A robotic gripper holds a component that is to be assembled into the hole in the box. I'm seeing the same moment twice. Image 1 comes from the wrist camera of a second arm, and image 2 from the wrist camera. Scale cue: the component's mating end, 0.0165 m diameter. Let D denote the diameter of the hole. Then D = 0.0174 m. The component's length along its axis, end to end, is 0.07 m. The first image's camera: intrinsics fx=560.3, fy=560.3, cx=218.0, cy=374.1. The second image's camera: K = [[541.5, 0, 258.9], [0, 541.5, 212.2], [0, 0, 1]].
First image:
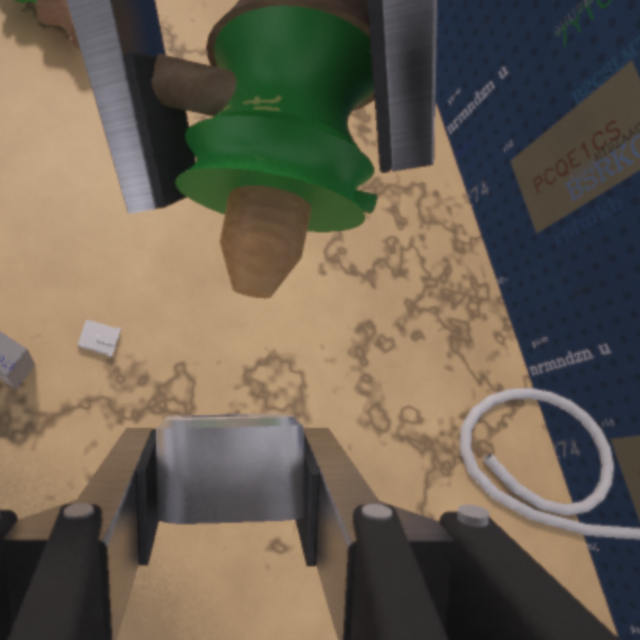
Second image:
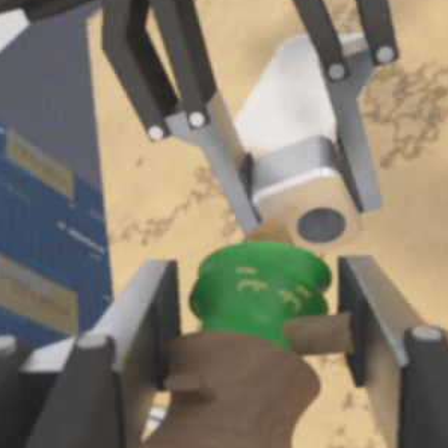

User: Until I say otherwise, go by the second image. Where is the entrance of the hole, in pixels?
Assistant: (321,226)
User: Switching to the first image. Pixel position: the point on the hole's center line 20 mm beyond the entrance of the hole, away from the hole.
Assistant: (212,334)
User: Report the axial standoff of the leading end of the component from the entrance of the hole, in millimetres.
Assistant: 24.7
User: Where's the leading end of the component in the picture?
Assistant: (251,293)
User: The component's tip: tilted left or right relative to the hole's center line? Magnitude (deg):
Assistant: 13° left
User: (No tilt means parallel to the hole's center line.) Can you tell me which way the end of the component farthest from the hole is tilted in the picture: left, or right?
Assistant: Right
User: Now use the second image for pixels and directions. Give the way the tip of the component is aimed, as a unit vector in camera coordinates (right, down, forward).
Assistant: [0.18, -0.71, 0.68]
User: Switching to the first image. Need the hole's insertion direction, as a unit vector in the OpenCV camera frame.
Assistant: [0.02, 1.00, -0.04]
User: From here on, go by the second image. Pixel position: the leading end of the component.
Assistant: (274,227)
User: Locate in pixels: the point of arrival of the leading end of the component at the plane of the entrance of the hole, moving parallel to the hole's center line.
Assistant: (271,175)
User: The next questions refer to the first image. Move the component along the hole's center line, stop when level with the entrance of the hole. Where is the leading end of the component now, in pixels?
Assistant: (254,419)
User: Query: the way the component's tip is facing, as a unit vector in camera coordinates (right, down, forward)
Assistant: [-0.20, 0.98, -0.04]
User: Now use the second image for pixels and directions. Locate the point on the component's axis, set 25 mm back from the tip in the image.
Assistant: (258,298)
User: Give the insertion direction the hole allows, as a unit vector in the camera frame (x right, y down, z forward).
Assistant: [-0.02, -0.66, 0.75]
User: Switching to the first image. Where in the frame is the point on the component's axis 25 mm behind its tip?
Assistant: (276,170)
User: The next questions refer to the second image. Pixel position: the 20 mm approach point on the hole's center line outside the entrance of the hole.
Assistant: (327,268)
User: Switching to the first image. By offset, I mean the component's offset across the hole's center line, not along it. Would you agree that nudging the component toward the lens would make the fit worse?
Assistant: Yes
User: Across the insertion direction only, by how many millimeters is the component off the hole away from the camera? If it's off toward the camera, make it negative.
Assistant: -27.4 mm
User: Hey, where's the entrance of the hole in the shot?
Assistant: (214,415)
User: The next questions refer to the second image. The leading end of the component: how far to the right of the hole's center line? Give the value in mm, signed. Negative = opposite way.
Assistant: -14.7
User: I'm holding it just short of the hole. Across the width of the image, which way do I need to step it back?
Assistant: To the right.
